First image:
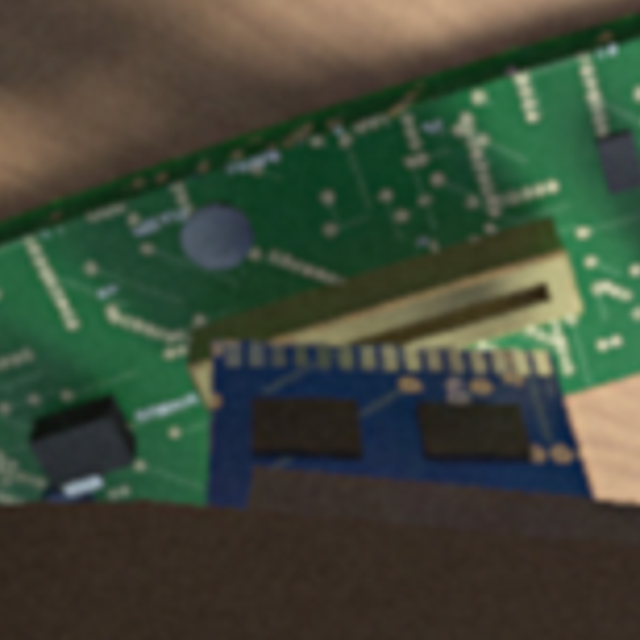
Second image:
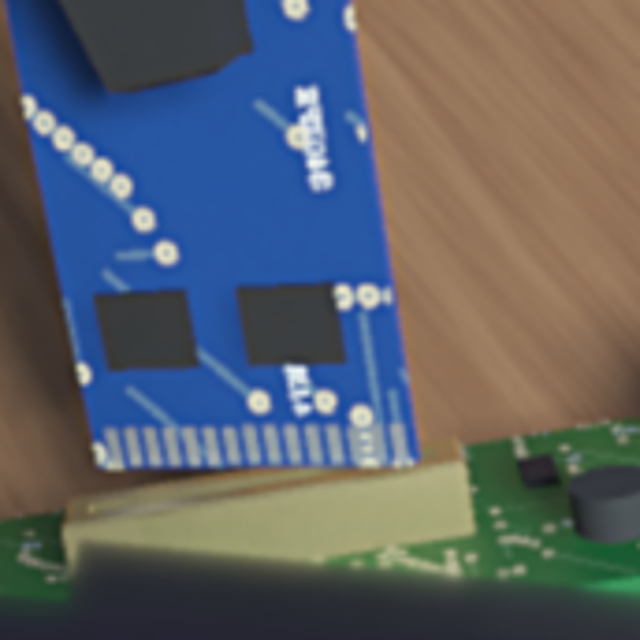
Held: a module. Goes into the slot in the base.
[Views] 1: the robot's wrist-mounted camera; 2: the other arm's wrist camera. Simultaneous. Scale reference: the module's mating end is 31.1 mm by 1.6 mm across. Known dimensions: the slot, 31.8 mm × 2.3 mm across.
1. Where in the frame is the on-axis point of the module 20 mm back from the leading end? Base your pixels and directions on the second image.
(216, 253)

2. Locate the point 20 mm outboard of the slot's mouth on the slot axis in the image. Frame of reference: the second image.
(223, 270)

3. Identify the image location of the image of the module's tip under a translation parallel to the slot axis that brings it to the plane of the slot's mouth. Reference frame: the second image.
(258, 480)

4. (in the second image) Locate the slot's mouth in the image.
(261, 480)

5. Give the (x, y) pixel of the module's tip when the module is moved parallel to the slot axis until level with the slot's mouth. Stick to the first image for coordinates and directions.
(381, 342)

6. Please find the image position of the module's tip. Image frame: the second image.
(255, 464)

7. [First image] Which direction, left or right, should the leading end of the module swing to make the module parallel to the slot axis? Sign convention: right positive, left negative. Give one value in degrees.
0

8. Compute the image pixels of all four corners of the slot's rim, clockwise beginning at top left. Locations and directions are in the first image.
(219, 382), (547, 281), (552, 300), (228, 400)

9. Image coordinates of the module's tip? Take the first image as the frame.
(382, 351)

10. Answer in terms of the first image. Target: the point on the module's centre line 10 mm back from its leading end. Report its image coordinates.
(391, 416)

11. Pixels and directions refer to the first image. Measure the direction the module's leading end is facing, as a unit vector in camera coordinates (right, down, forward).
[-0.12, -0.61, 0.78]

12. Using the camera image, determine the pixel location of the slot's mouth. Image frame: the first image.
(384, 341)

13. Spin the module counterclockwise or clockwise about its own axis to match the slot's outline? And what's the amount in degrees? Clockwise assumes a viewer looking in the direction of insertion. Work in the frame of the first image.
23 degrees counterclockwise
